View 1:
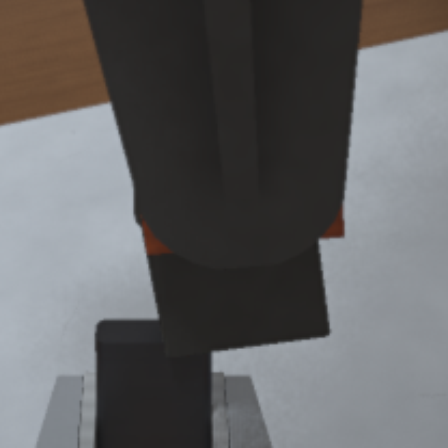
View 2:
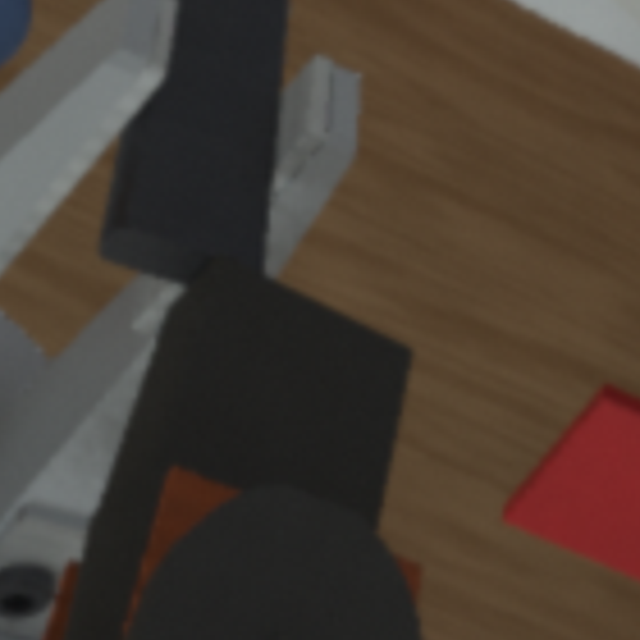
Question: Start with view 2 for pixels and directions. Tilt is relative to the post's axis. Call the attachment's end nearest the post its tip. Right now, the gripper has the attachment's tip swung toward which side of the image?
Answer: Right

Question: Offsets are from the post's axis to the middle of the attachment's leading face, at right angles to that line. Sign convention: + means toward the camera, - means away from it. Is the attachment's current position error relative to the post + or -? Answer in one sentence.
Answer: The error is -.

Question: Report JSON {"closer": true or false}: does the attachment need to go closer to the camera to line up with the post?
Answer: {"closer": true}

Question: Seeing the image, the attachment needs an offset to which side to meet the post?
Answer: The left

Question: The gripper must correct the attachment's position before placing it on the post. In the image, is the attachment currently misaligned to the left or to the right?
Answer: To the right
